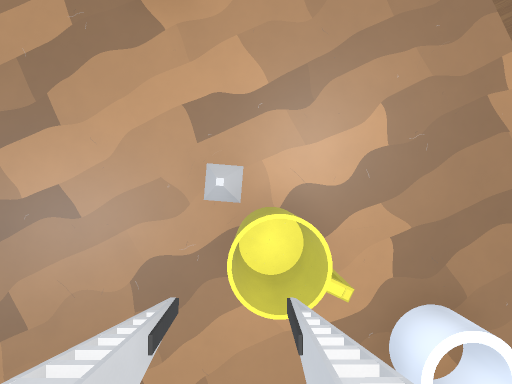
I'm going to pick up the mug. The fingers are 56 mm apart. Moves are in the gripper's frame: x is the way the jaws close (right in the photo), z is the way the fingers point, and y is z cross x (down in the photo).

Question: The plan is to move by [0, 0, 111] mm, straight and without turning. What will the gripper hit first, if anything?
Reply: Nothing
